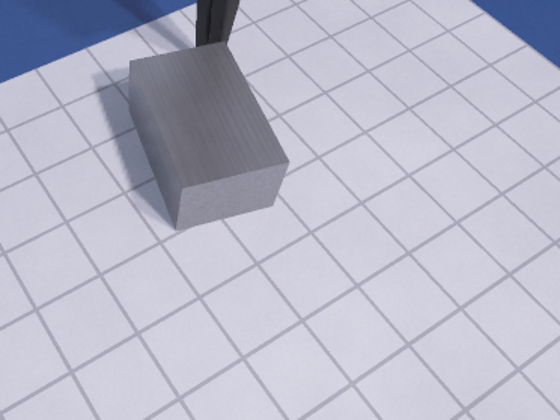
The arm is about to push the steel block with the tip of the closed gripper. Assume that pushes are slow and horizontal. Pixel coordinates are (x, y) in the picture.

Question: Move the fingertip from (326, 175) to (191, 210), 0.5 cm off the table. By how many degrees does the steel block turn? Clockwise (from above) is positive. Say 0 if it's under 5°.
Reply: 46

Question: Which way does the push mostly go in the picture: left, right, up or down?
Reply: left
